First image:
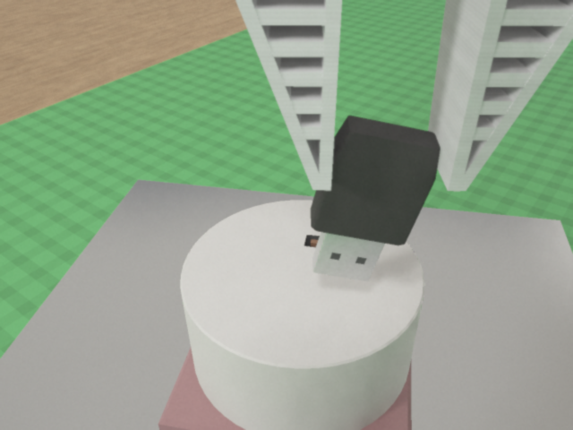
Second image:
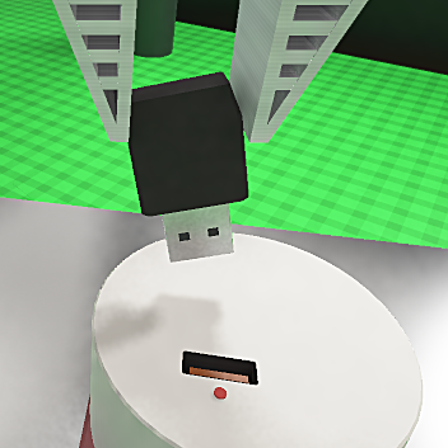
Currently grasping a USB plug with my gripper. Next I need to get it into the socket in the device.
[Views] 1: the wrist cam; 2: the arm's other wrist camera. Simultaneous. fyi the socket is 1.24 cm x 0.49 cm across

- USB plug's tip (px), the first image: (340, 270)
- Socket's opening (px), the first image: (329, 242)
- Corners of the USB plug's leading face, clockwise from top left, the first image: (312, 258), (366, 267), (368, 282), (312, 273)
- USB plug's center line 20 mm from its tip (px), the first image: (368, 195)
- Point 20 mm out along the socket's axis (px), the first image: (332, 175)
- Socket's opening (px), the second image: (219, 367)
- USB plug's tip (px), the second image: (200, 251)
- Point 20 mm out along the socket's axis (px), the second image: (237, 278)
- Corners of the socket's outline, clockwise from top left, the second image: (182, 350), (256, 361), (258, 385), (181, 373)
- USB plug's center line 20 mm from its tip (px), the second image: (187, 161)
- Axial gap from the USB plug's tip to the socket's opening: 9 mm
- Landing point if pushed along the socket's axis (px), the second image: (194, 285)
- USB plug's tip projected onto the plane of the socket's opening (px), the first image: (338, 299)
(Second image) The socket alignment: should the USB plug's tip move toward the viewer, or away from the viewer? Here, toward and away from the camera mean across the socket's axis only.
Toward
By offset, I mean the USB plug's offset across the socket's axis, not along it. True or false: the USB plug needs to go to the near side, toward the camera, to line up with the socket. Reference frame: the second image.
True
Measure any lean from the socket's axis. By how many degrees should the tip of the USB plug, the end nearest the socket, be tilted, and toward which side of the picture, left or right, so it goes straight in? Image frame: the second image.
13° to the left
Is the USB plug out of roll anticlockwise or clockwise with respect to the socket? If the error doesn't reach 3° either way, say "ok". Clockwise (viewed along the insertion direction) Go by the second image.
Anticlockwise
